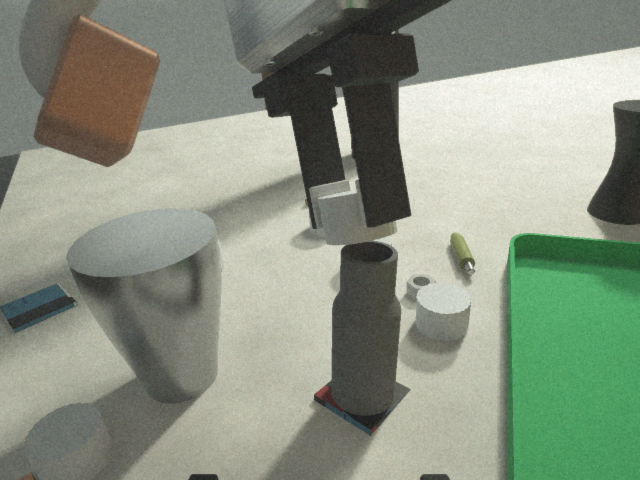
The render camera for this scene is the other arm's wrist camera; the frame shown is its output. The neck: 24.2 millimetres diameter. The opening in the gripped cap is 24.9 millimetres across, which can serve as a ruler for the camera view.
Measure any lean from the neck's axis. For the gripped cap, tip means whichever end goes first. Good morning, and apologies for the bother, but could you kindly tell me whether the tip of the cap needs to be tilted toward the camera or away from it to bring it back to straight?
Away
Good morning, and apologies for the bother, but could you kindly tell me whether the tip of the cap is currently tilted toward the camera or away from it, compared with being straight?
Toward
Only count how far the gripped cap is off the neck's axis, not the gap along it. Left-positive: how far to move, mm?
-3 mm
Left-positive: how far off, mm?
3 mm
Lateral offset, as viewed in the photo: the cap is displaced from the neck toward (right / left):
Left
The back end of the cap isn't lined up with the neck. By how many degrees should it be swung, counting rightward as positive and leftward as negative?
+13°
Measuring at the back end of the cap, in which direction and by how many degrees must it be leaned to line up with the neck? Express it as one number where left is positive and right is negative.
-13°
